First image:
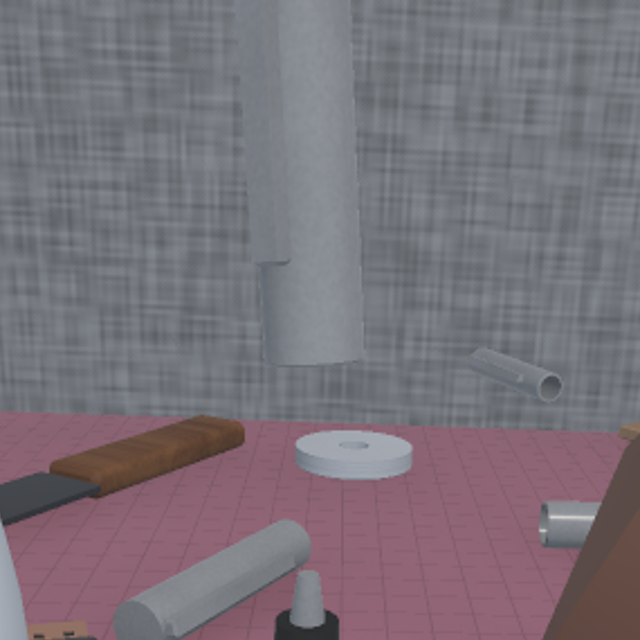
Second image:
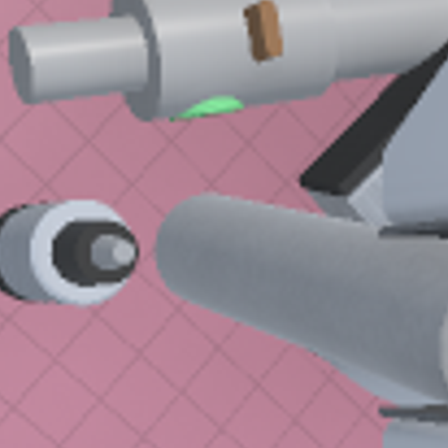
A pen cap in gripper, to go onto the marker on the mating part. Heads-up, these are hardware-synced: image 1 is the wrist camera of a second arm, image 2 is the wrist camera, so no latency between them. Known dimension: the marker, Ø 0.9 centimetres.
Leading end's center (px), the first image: (314, 361)
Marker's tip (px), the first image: (308, 573)
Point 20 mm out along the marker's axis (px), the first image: (311, 417)
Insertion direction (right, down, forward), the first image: [-0.04, 0.94, 0.34]
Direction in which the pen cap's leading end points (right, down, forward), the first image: [0.04, 0.96, 0.26]
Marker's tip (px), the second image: (124, 252)
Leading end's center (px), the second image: (207, 249)
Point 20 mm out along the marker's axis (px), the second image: (184, 251)
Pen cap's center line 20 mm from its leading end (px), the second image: (289, 273)
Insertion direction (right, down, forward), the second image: [-0.53, -0.04, 0.85]
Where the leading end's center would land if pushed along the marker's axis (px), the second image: (123, 250)
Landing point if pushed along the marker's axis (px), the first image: (309, 574)

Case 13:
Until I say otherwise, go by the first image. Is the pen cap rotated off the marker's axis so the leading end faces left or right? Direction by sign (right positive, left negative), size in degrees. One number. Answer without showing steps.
4

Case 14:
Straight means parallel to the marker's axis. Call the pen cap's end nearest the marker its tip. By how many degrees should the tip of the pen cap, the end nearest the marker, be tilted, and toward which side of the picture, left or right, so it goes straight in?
4° to the left

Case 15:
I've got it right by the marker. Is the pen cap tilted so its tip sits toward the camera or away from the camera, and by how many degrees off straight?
Tip toward the camera, 5°

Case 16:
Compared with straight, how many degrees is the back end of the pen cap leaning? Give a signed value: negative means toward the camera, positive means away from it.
+5°

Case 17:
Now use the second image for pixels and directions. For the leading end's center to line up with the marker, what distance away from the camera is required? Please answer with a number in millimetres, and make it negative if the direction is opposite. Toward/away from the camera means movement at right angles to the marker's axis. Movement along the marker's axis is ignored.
0.1
